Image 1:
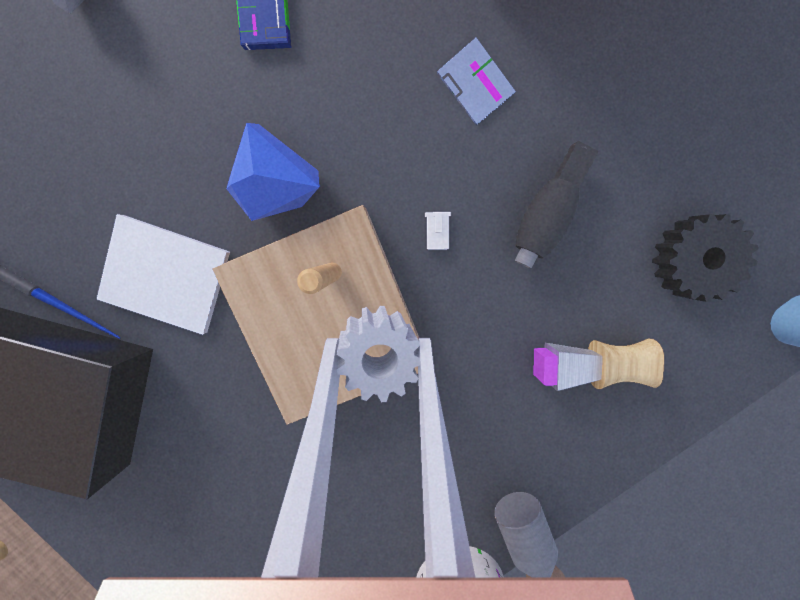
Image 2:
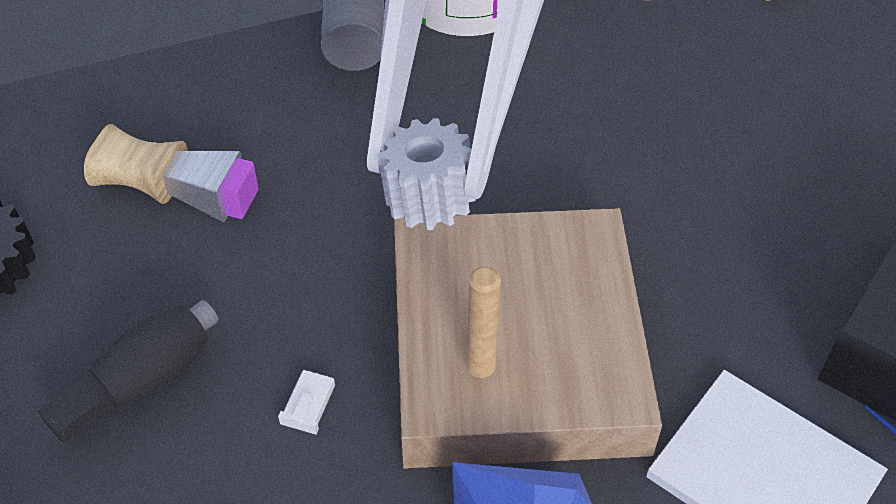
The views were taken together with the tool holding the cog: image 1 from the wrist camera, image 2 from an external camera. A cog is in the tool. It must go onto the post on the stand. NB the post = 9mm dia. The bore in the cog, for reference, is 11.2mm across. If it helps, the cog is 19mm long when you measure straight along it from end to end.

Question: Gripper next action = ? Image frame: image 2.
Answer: Swing the cog's tail end 5 degrees right and 5 degrees to the near side, pivoting on its leading end. Move the cog 15.8 mm right and 27.6 mm to the near side. Then guide it straight on.
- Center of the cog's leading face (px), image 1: (376, 342)
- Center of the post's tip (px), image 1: (309, 281)
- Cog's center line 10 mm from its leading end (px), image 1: (378, 351)
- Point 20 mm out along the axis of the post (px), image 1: (292, 288)
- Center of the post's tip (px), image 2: (485, 276)
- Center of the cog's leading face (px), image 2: (430, 197)
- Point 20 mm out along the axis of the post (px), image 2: (487, 232)
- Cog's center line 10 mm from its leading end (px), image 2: (427, 172)
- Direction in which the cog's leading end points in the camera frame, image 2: [0.08, 0.67, 0.73]
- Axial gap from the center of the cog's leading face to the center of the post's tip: 1.7 mm
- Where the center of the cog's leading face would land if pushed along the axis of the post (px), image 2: (430, 201)
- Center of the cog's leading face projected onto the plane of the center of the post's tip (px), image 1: (377, 340)
